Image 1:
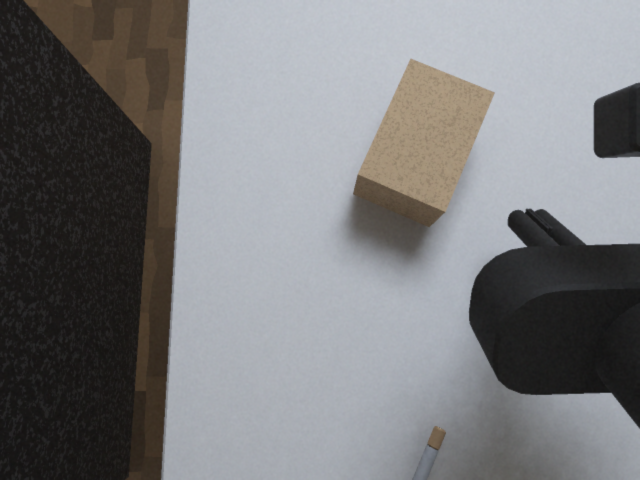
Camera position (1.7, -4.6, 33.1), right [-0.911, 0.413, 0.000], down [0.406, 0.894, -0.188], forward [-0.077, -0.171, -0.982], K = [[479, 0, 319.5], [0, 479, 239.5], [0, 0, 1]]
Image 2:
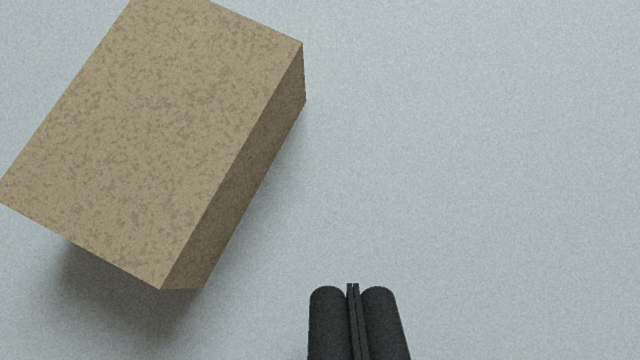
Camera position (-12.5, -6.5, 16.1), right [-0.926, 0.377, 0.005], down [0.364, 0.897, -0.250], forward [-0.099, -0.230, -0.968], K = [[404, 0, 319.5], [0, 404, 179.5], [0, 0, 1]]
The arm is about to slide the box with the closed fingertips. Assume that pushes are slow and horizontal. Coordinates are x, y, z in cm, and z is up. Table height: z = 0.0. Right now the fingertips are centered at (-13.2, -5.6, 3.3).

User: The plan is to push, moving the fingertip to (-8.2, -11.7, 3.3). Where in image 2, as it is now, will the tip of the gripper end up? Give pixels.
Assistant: (136, 181)

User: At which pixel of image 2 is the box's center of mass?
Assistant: (177, 139)

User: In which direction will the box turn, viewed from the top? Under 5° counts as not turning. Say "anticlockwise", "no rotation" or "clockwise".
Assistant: clockwise

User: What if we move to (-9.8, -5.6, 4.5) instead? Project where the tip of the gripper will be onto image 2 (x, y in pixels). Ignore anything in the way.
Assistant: (238, 352)
